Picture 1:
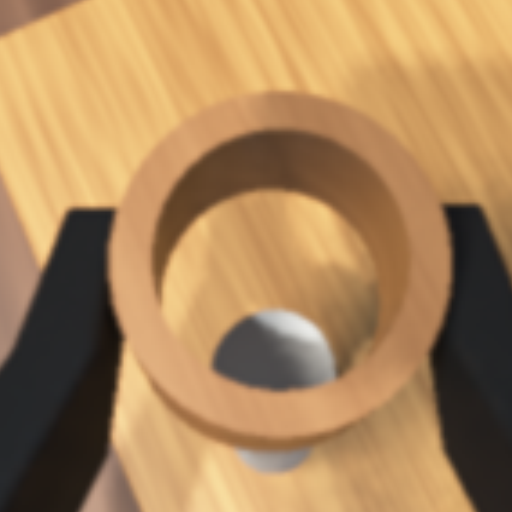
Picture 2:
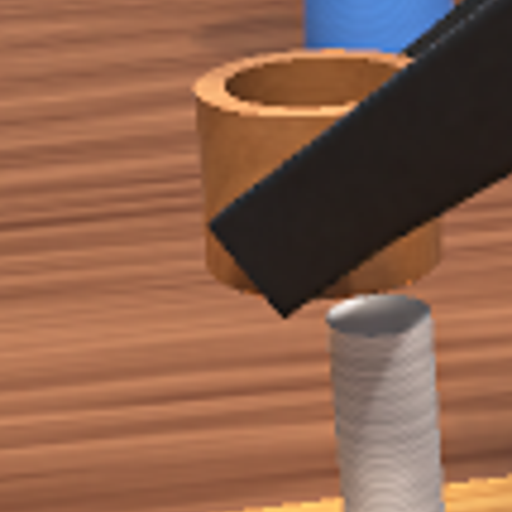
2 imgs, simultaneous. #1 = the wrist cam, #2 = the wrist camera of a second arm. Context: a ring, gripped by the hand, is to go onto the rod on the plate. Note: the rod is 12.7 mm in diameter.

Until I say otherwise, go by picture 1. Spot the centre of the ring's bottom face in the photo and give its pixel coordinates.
(271, 298)
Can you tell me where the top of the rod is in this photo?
(272, 374)
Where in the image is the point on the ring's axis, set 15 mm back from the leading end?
(278, 270)
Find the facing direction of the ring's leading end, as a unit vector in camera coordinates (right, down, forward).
[-0.06, 0.40, 0.91]
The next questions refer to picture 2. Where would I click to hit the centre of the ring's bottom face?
(325, 258)
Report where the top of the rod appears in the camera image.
(378, 315)
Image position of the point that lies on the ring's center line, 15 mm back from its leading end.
(319, 138)
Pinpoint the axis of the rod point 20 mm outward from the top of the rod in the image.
(367, 158)
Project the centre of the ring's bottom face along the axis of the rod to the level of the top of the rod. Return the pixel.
(329, 312)
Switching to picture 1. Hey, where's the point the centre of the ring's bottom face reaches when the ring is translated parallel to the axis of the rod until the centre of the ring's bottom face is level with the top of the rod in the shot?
(271, 310)
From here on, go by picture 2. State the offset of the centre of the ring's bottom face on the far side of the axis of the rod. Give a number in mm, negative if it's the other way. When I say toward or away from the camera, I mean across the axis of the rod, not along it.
2
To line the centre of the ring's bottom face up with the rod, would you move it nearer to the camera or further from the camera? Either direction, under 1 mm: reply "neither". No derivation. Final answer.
Nearer
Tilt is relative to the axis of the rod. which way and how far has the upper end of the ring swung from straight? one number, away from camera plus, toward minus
+2°
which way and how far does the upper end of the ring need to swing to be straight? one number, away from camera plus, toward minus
-2°
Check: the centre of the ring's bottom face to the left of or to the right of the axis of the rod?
Left
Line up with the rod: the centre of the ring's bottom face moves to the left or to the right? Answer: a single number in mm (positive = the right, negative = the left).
6
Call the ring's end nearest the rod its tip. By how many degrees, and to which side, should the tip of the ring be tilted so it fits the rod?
2° to the right
